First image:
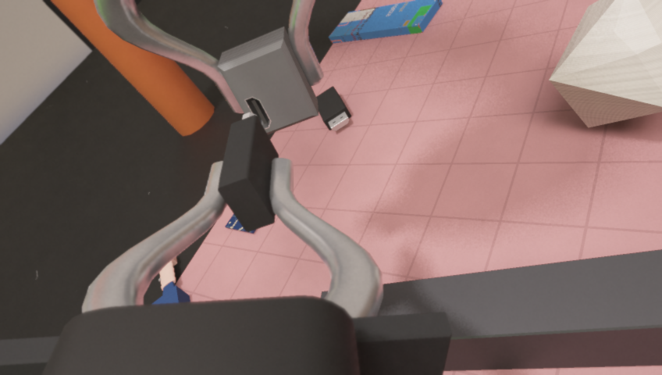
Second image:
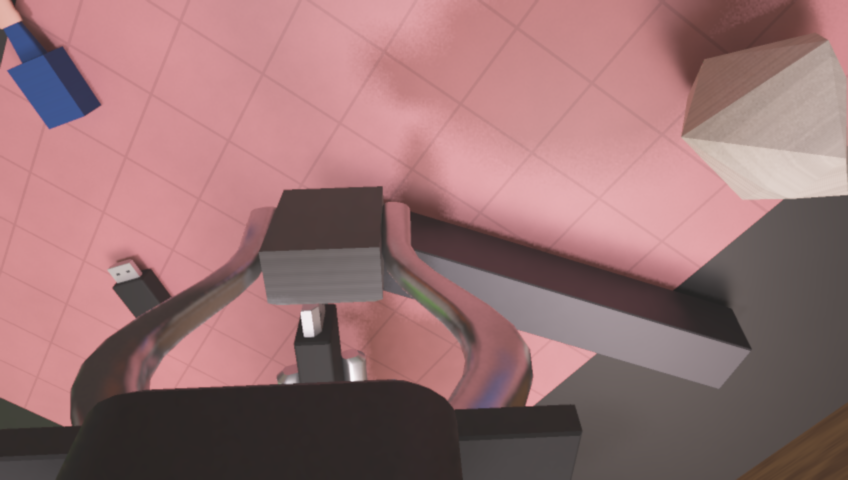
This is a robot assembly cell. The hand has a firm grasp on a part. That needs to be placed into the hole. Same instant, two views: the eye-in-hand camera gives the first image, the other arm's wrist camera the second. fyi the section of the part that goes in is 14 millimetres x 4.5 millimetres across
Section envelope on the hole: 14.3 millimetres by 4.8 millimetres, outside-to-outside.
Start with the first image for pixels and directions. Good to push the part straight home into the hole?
Yes. It's lined up and straight, so push it straight in.
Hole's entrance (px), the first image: (259, 113)
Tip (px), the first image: (257, 127)
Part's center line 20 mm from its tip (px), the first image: (253, 157)
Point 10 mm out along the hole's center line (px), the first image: (257, 125)
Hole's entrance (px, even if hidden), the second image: (307, 260)
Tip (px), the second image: (312, 296)
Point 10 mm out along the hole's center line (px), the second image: (311, 290)
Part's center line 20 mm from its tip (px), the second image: (319, 352)
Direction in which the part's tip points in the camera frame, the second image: [-0.02, -0.88, -0.48]
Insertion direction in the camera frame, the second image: [-0.02, -0.88, -0.48]
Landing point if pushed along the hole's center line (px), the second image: (307, 260)
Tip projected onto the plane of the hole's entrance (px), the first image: (259, 112)
